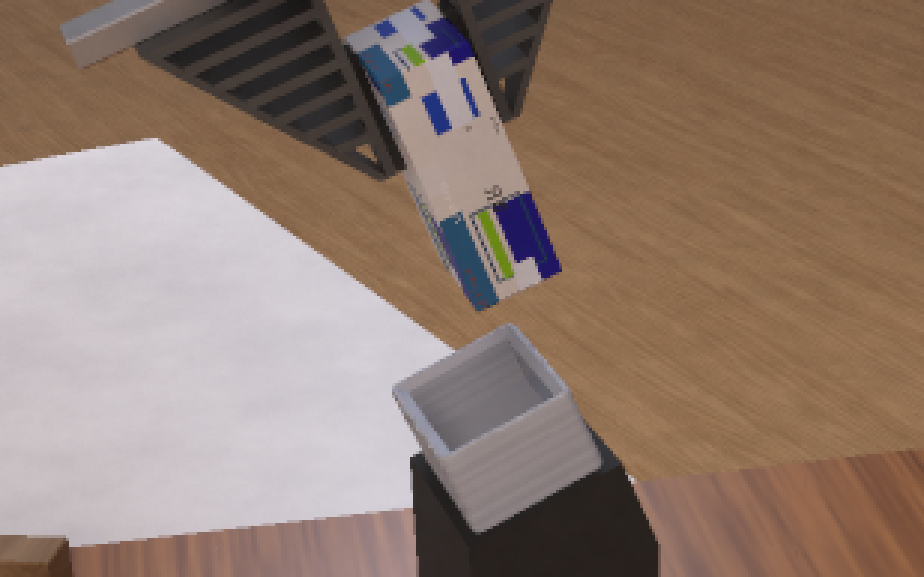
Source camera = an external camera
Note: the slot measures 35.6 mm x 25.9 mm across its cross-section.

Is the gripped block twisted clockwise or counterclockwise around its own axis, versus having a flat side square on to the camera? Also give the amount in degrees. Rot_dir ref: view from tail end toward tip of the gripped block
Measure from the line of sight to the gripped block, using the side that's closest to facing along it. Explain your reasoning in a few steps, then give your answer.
Across its tip, its midline runs from (461, 285) to (539, 247)
Square to the camera, that would run from (459, 283) to (540, 249)
So it's rolled about 7° counterclockwise
Answer: counterclockwise, 7 degrees
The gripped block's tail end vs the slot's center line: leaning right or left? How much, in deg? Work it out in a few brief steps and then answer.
Tip at (500, 266)
50 mm back along its center line: (408, 51)
If it were straight, that would be at (401, 52)
The difference has a component of 6.8 px right
At about 5.24 px/mm, that's 6.8 / 5.24 = 1.3 mm
Its tail end leans asin(1.3 / 50) = 1° that way, so its tip points left
Answer: right, 1 degree
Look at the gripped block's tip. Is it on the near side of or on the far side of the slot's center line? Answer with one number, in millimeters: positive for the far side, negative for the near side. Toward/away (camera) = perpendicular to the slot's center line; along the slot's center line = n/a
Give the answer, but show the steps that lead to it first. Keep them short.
Tip at (500, 266), slot at (477, 388)
Gap along the axis ≈ 40.4 mm
Pushed straight in, it lands at (572, 422)
Its miss has a component of 72.3 px to the near side
Scale that way ≈ 2.26 px/mm
Offset = 72.3 / 2.26 = 32.0 mm
Answer: -32.0
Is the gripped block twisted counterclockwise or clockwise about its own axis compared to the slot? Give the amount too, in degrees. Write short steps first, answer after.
Across its tip, its midline runs from (461, 285) to (539, 247)
Matched to the slot, that would run from (461, 285) to (539, 246)
So it's rolled about 2° clockwise
Answer: clockwise, 2 degrees
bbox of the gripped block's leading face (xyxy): [442, 222, 560, 311]
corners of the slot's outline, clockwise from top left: (404, 385), (503, 331), (553, 391), (448, 448)
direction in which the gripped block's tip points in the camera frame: [0.31, 0.80, 0.51]
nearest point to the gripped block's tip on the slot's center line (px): (404, 238)
